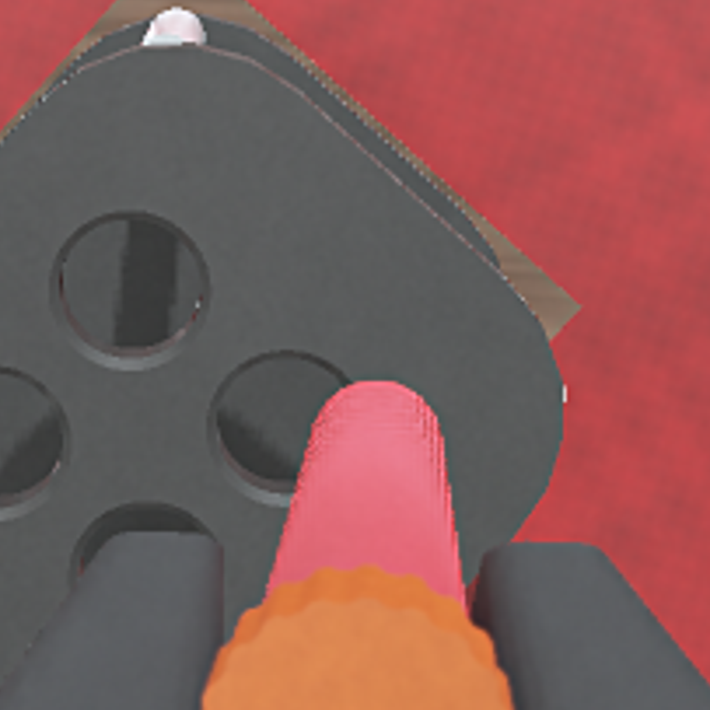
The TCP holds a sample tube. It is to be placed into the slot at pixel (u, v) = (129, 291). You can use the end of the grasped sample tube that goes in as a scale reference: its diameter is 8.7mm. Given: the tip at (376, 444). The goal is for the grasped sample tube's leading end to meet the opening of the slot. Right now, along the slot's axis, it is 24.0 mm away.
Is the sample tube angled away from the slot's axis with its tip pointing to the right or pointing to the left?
right

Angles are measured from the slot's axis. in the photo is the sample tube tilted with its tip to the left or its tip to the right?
right

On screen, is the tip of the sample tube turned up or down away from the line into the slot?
down

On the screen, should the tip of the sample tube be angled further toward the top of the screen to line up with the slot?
Yes

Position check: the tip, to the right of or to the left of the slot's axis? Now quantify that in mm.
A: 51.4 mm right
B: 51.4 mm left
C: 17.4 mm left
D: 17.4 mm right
D

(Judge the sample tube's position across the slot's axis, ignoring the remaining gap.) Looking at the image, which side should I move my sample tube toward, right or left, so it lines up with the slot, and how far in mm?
Left, 17.4 mm

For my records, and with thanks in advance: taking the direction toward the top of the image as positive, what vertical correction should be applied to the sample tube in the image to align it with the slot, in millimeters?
+5.8 mm

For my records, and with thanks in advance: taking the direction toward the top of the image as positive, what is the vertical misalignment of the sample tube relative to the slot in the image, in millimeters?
-5.8 mm
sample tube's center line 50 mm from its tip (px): (366, 596)
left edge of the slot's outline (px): (58, 291)
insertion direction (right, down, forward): [0.01, -0.19, 0.98]
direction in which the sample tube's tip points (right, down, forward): [0.08, -0.08, 0.99]
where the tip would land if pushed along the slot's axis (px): (358, 366)
